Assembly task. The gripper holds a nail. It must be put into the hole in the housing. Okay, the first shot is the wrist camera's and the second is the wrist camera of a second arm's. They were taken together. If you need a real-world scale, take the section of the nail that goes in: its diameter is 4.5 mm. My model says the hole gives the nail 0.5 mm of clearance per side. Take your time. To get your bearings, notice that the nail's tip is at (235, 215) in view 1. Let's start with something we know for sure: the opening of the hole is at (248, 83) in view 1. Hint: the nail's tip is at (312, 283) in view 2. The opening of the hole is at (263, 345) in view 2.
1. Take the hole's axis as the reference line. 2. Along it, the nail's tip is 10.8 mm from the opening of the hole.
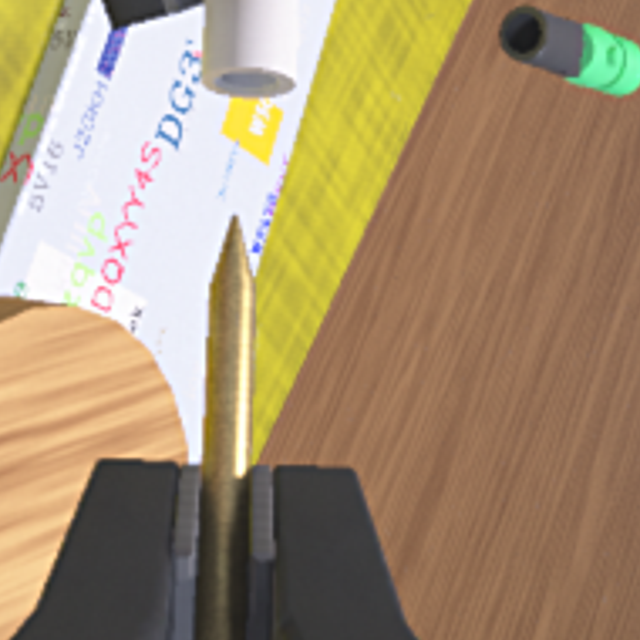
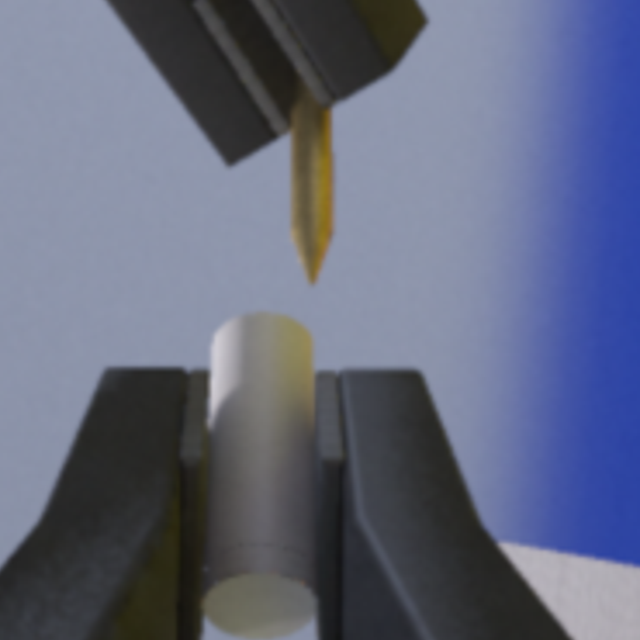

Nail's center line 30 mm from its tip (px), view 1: (222, 568)
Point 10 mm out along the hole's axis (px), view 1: (243, 188)
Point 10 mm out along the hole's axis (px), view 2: (264, 257)
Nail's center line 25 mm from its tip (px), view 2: (312, 103)
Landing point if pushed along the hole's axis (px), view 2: (313, 378)
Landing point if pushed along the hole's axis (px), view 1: (239, 104)
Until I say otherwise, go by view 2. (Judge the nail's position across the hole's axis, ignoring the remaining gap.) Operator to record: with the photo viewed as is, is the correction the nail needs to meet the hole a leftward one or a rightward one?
Leftward
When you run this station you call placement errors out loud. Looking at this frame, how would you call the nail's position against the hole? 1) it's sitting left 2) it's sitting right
2
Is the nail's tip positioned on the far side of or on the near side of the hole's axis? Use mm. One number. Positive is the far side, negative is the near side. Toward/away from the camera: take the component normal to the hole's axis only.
4.6
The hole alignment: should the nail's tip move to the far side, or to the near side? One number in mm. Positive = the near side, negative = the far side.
4.6
